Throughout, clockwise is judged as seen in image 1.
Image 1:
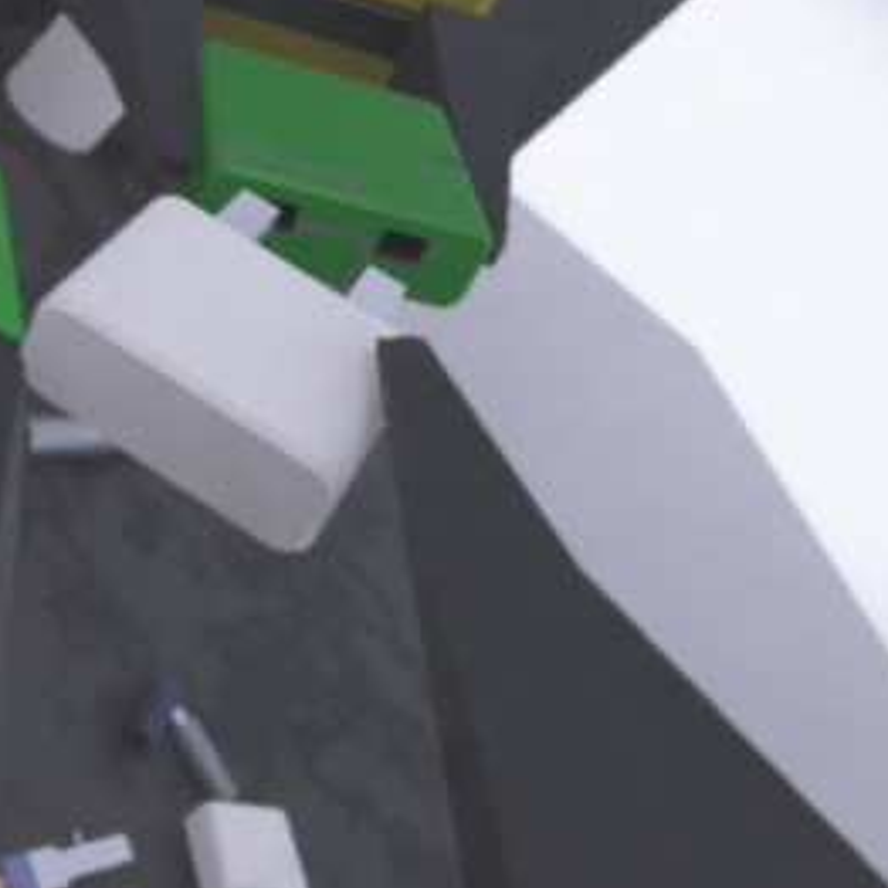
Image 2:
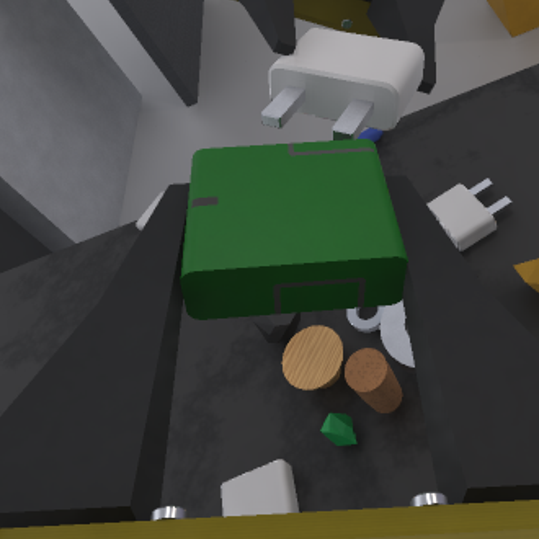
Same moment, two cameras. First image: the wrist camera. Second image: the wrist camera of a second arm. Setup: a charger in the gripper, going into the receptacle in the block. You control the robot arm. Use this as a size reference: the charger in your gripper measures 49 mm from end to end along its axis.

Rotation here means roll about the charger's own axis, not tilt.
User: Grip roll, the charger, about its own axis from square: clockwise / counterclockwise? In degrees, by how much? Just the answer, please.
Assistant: clockwise, 23°
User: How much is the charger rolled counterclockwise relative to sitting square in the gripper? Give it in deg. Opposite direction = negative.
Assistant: -23
